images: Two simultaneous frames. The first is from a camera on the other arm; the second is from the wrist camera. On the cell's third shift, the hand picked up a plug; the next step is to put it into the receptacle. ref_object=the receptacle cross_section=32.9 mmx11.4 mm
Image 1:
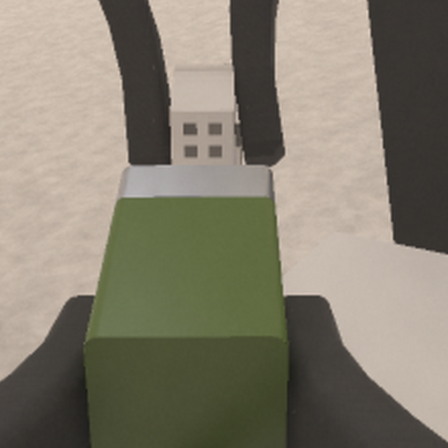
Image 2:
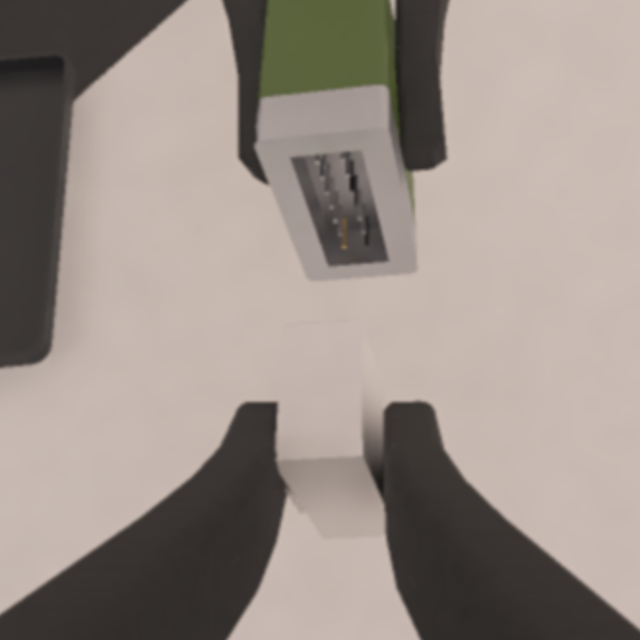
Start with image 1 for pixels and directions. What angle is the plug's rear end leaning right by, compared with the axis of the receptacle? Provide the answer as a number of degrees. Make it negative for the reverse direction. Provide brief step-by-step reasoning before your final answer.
Leading end at (203, 194)
10 mm back along its center line: (205, 167)
If it were straight, that would be at (205, 167)
The difference has a component of 0.1 px left
At about 5.42 px/mm, that's 0.1 / 5.42 = 0.0 mm
Its rear end leans asin(0.0 / 10) = 0° that way
So: 0
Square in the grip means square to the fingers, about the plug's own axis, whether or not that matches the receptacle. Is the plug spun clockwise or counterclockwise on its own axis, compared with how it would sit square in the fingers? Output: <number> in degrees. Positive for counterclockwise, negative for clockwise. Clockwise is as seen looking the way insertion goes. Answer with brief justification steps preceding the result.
Across its leading end, its midline runs from (172, 194) to (234, 194)
Square in the fingers, that would run from (173, 198) to (234, 190)
So it's rolled about 8° counterclockwise
So: 8
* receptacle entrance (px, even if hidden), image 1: (199, 294)
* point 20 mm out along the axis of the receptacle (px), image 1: (203, 222)
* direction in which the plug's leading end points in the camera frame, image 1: [-0.01, 0.37, -0.93]
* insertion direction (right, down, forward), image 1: [-0.01, 0.37, -0.93]
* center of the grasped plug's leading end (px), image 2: (342, 371)
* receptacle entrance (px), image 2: (343, 213)
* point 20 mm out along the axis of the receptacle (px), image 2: (342, 318)
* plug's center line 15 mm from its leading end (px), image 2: (341, 470)
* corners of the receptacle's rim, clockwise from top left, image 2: (289, 157), (361, 149), (389, 261), (328, 266)
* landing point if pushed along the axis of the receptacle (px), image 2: (344, 213)
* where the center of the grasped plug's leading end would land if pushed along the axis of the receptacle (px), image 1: (198, 293)
